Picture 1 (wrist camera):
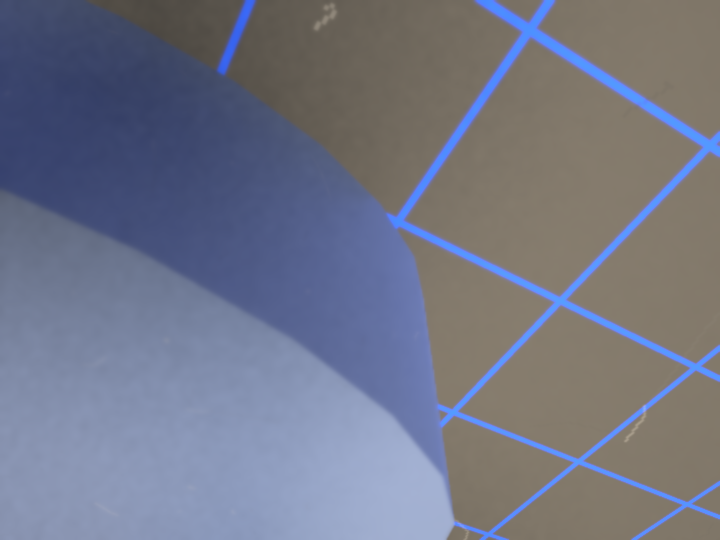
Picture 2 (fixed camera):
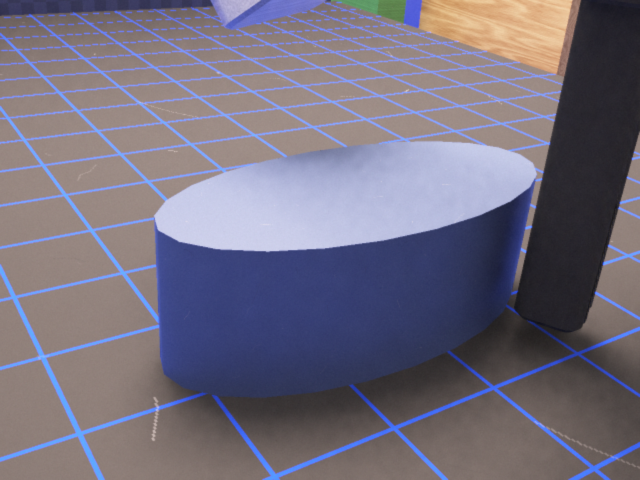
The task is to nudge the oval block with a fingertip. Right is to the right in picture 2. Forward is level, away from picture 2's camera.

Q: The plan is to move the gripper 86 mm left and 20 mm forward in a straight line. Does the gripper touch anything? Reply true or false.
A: true
